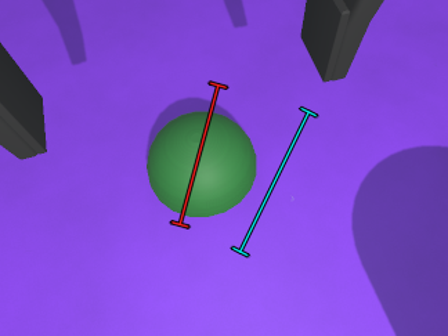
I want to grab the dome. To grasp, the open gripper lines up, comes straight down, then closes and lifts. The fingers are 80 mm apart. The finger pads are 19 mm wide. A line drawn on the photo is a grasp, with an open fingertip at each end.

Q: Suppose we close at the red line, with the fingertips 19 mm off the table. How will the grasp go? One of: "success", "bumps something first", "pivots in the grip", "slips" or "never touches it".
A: slips
